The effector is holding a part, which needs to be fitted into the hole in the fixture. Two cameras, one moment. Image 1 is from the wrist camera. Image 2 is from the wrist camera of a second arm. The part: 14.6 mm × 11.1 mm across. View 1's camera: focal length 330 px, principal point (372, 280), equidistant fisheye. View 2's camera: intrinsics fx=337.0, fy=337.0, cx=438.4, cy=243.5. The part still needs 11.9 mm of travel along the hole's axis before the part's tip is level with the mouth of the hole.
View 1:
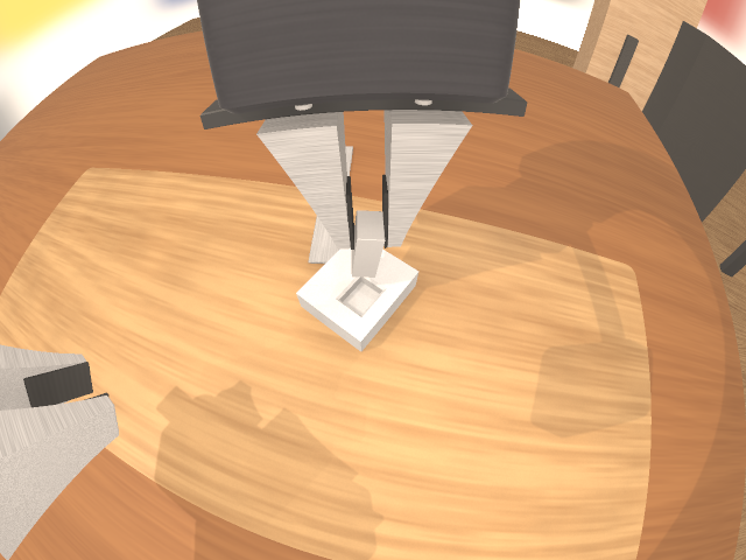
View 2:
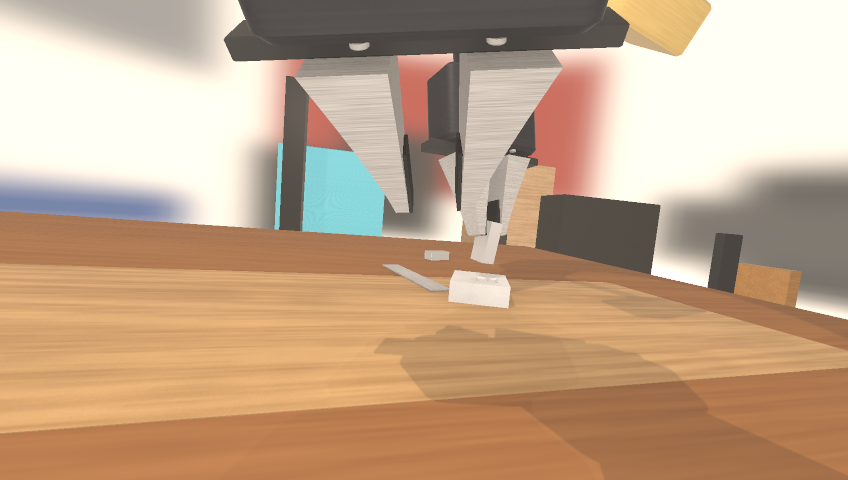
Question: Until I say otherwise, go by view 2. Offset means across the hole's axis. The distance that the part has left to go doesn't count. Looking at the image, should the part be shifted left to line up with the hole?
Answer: No
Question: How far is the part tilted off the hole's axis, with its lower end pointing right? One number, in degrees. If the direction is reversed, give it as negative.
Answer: -7
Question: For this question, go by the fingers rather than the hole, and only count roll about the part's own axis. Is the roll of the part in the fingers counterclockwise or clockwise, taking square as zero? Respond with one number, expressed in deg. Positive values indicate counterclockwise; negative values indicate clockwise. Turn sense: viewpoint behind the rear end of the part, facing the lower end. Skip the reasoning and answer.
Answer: 0
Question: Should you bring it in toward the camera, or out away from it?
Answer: In toward the camera
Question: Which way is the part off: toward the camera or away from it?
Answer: Away from the camera, 8 mm.
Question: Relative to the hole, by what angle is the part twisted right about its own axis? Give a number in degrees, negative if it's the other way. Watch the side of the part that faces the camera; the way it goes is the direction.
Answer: +40
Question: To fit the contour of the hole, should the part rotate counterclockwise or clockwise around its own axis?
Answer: clockwise
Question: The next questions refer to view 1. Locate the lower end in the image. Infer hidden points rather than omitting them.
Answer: (363, 263)
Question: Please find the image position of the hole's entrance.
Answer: (361, 293)
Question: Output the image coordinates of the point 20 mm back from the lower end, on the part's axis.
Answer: (367, 240)
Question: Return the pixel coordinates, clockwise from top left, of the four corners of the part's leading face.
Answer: (351, 250), (374, 251), (375, 277), (351, 277)
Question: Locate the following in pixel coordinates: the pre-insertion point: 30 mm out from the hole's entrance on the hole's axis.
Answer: (359, 258)
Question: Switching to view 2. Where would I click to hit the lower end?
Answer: (481, 261)
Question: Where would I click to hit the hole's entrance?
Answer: (487, 279)
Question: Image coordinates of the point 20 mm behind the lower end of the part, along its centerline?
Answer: (487, 236)
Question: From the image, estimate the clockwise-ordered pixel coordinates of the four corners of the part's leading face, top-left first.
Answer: (470, 258), (481, 260), (493, 264), (482, 263)
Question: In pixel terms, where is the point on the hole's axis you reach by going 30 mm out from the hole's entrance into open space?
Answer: (491, 239)
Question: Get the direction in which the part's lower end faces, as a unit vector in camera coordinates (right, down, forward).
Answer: [-0.21, 0.97, 0.10]
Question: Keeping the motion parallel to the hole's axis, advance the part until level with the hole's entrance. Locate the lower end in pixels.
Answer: (480, 276)
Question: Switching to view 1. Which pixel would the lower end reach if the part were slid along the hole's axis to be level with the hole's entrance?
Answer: (363, 277)
